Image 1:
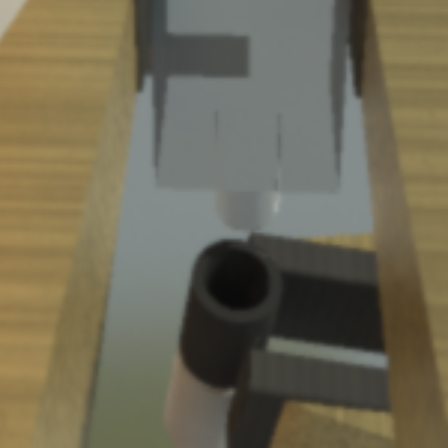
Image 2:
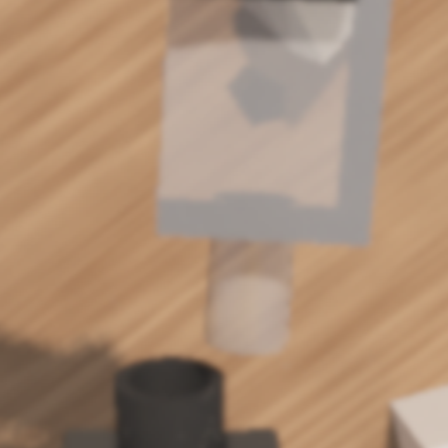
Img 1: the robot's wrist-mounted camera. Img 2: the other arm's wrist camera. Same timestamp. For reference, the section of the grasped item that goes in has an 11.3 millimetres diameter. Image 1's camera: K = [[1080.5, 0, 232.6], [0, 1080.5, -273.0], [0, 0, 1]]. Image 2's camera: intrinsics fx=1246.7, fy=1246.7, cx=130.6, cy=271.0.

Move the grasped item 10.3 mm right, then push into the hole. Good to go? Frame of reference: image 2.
Not yet. That move goes the wrong way. Swing the grasped item's rear end 4° left and 8° towards the camera, pivoting on its tip. Shift the grasped item 10.3 mm left. Then push it straight in.

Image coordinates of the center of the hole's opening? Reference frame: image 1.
[237, 278]

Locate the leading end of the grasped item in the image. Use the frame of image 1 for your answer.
[246, 206]

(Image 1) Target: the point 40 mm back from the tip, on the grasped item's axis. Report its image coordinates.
[249, 23]

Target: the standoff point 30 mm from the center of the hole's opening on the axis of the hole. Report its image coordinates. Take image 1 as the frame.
[264, 155]

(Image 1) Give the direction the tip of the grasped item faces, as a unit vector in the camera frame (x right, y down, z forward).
[-0.01, 0.92, 0.39]

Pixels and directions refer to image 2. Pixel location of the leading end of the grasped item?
[245, 343]

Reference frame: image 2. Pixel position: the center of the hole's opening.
[169, 378]

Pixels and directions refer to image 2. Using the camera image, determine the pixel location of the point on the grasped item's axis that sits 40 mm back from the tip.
[266, 47]

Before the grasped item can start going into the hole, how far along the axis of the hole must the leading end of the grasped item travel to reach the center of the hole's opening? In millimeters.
5.4 mm

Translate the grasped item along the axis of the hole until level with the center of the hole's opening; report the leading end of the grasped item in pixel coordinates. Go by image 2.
[244, 379]

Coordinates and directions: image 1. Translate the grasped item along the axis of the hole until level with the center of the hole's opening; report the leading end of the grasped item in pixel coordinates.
[241, 227]
